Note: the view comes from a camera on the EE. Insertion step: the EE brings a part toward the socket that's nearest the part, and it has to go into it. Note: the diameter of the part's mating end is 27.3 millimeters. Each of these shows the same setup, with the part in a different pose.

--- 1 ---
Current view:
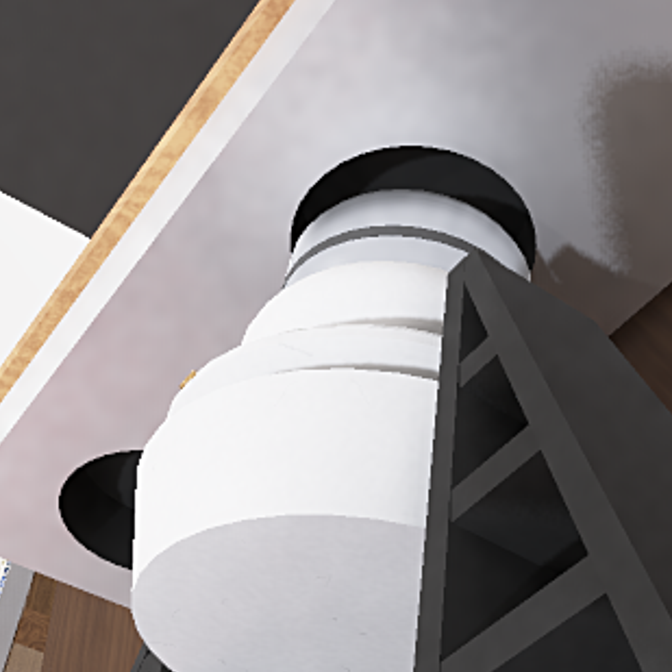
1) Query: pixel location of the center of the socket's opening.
x=413, y=249

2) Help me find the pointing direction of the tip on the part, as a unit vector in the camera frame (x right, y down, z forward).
[0.08, -0.65, 0.76]

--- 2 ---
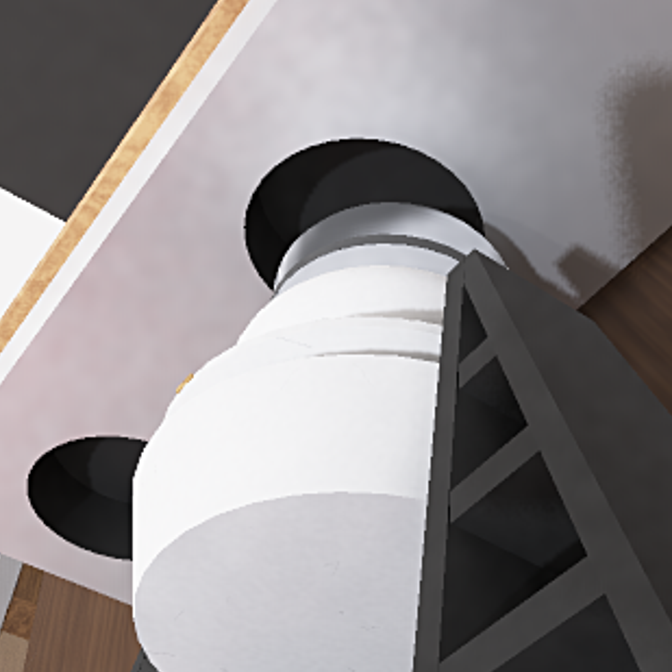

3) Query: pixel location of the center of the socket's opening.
x=364, y=240

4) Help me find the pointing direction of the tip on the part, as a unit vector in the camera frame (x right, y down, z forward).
[0.02, -0.59, 0.81]

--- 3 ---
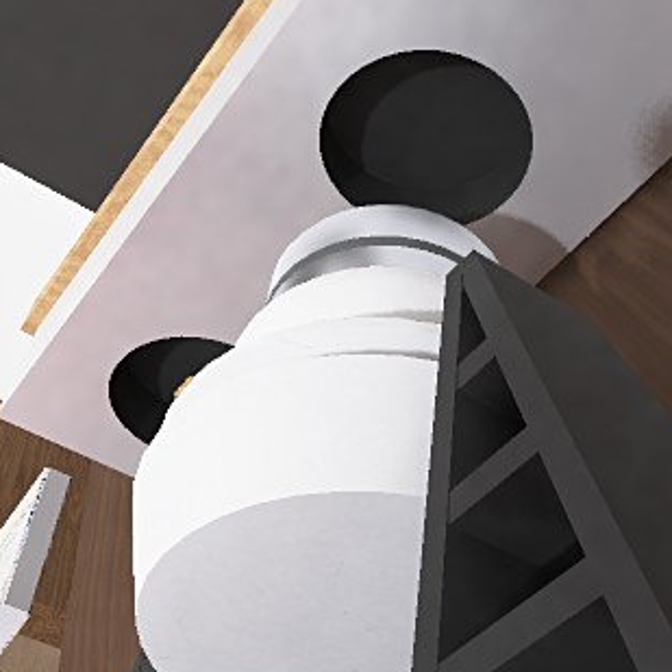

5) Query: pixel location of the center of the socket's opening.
x=426, y=145

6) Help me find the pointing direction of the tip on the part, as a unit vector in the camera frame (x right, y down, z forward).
[0.00, -0.58, 0.81]

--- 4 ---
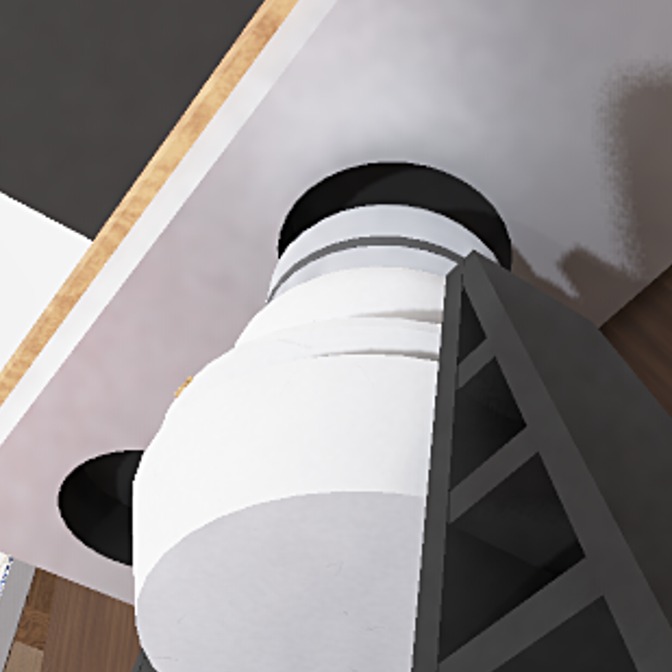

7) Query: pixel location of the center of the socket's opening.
x=395, y=259

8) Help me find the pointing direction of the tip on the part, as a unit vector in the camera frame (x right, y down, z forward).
[0.00, -0.58, 0.81]

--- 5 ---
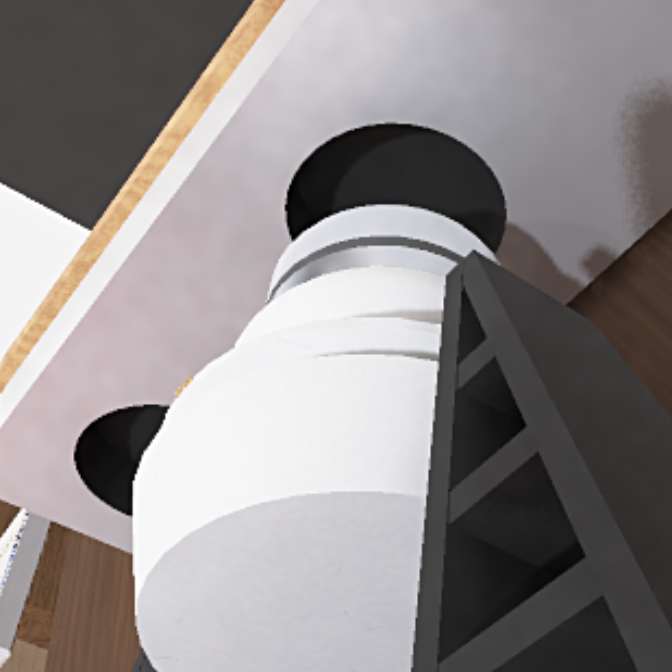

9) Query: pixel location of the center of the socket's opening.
x=396, y=218

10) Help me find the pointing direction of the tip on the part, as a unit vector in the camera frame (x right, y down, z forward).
[0.00, -0.58, 0.81]

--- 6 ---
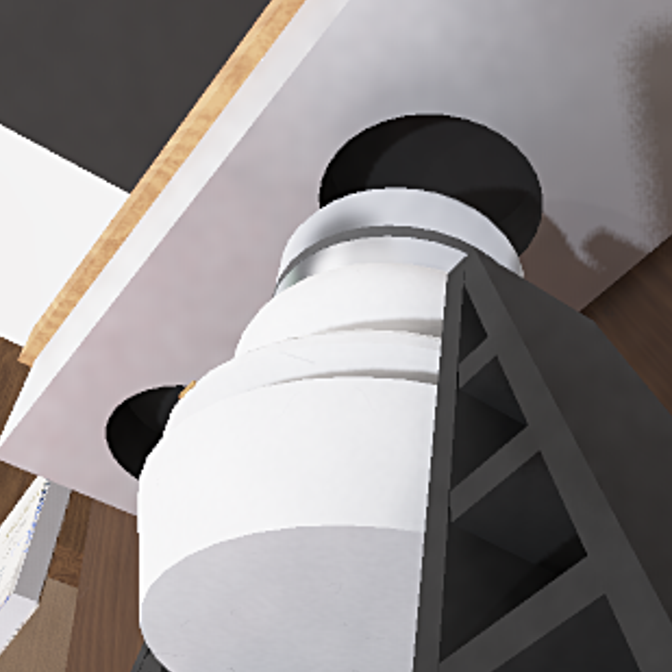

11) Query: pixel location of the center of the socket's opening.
x=430, y=207

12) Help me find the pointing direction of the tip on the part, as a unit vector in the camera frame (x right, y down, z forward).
[0.04, -0.66, 0.75]

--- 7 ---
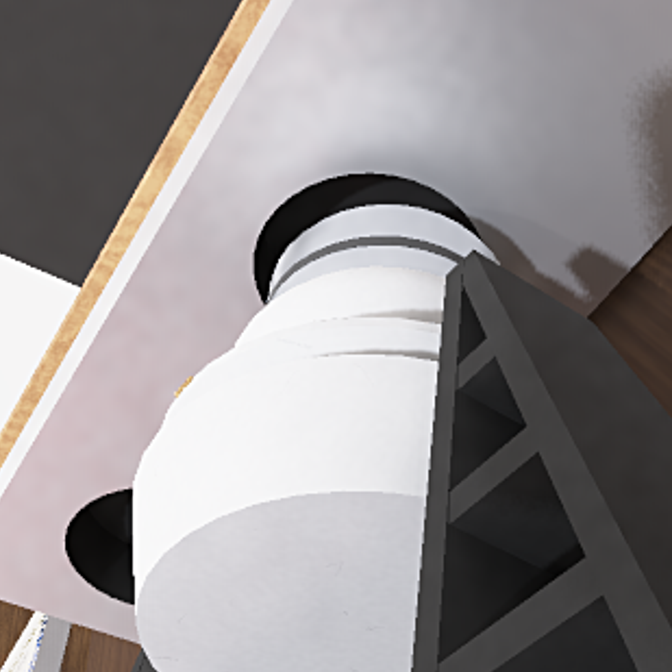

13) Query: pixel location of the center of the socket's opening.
x=370, y=272

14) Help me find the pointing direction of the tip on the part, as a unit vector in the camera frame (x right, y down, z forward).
[0.00, -0.58, 0.81]
